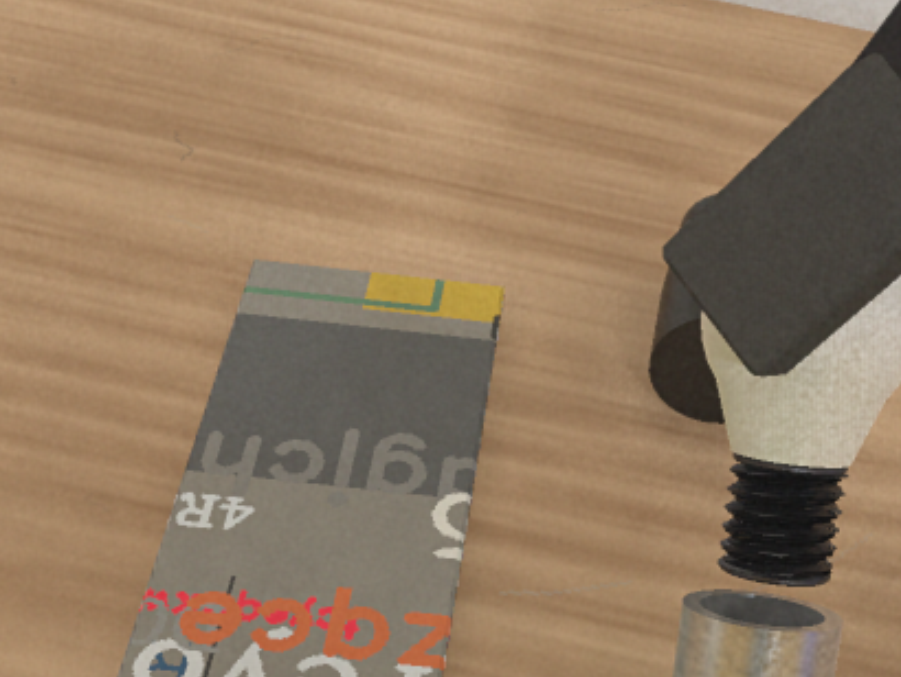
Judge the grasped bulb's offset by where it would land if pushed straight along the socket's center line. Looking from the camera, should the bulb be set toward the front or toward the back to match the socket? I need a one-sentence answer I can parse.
It should be set toward the front.
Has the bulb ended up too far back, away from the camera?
Yes
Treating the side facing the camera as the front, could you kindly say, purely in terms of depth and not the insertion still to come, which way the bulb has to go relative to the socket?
Toward the front
